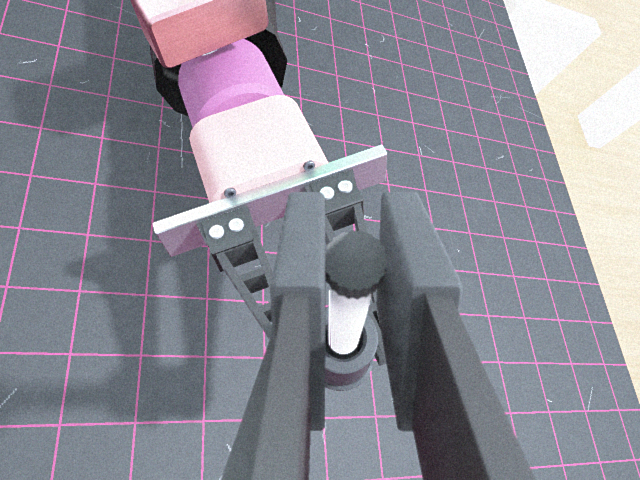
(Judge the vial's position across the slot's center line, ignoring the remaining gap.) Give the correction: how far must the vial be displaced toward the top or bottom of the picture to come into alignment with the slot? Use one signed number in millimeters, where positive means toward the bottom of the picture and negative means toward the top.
-1.0 mm

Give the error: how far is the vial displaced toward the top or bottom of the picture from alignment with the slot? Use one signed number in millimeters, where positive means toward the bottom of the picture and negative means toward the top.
+1.0 mm
